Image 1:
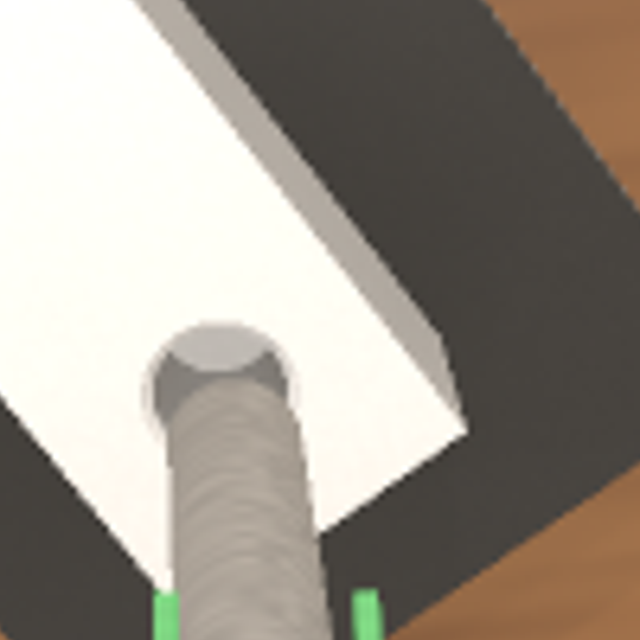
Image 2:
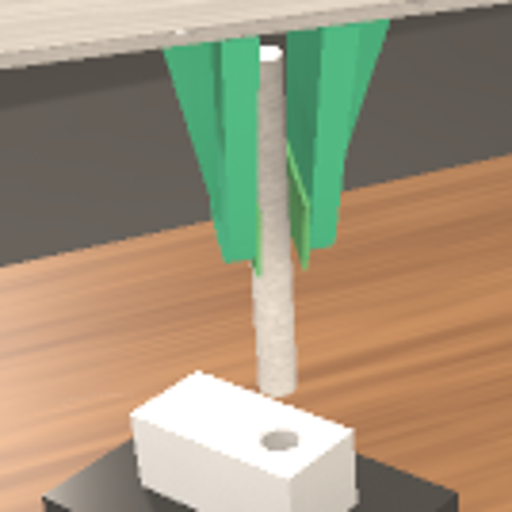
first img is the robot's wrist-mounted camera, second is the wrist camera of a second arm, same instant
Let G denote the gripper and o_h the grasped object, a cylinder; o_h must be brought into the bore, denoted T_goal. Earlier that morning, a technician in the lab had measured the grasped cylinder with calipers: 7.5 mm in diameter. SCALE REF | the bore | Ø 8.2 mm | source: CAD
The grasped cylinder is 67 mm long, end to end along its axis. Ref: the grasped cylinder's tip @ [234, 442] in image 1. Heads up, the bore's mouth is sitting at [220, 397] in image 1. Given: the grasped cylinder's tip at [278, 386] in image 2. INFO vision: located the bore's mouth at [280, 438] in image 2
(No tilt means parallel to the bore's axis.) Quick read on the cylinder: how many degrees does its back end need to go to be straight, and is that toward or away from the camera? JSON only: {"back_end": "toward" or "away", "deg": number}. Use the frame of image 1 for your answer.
{"back_end": "toward", "deg": 3}
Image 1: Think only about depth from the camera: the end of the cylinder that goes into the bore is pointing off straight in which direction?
Toward the camera
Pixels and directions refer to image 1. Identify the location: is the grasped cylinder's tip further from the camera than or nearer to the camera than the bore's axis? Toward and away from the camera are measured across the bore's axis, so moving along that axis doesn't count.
nearer
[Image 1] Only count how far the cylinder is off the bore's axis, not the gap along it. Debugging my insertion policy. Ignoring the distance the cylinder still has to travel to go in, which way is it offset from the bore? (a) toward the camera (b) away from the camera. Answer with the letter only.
a
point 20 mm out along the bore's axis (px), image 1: [225, 521]
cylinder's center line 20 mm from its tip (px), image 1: [248, 598]
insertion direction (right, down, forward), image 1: [0.00, -0.29, 0.96]
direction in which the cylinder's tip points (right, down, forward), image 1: [-0.02, -0.33, 0.94]
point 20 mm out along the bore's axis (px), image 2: [273, 351]
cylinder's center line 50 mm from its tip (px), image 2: [264, 148]
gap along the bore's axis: 11.3 mm
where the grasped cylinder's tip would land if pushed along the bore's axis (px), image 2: [282, 434]
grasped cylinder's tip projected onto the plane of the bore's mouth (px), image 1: [231, 377]
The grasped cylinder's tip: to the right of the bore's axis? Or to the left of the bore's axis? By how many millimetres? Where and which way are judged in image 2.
right, 0.4 mm
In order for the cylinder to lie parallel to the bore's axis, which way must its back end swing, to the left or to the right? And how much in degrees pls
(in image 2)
left, 1°
